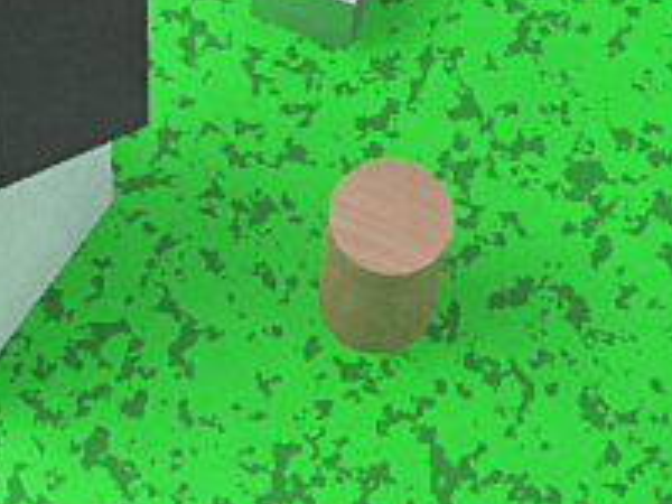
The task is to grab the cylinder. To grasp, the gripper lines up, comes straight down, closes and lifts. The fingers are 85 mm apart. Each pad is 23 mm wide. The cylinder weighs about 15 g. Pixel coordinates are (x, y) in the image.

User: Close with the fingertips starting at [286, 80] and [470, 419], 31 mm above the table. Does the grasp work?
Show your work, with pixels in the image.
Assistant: Way in: clear.
The fingers overlap it by 17 mm from their tips.
Width at the pads: 25 mm
Once gripped, the pads press on it head-on.
Weight: about 15 g
Center of mass: [383, 259], 3 mm horizontally from the middle of where it's gripped
The pads can hold that.
Answer: Yes
